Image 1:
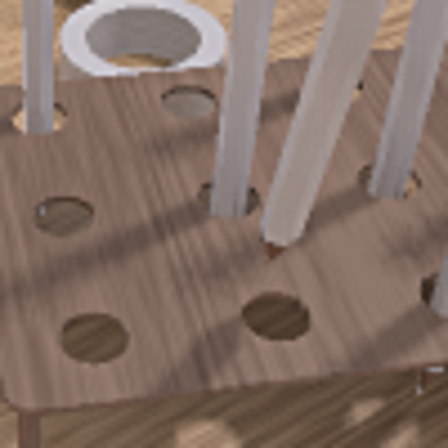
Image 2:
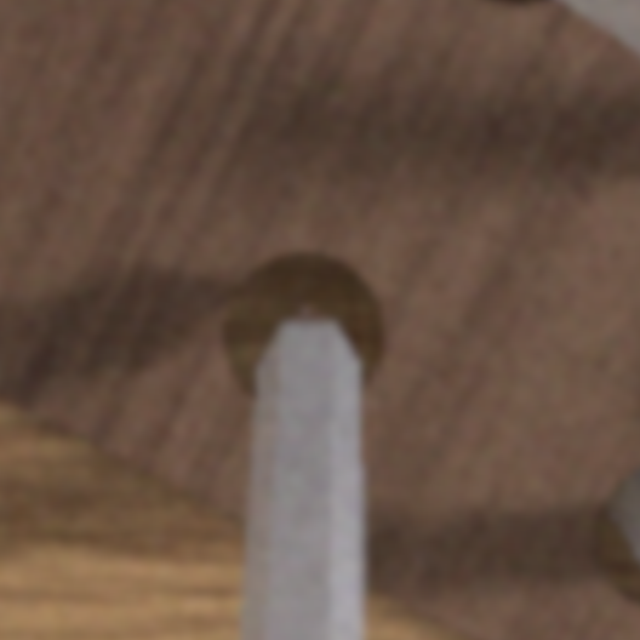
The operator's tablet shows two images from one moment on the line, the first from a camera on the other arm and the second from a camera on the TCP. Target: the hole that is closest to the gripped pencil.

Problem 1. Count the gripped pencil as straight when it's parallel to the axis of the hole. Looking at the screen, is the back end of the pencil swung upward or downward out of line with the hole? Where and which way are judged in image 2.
downward

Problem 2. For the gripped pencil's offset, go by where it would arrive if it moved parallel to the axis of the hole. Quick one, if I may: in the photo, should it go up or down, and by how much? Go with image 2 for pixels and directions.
Down, 4.7 mm

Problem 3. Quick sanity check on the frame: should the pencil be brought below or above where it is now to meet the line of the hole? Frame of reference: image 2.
Below

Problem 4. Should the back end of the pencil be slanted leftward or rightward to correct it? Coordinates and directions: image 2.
It should be slanted rightward.

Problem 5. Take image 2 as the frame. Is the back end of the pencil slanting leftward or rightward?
It slants leftward.
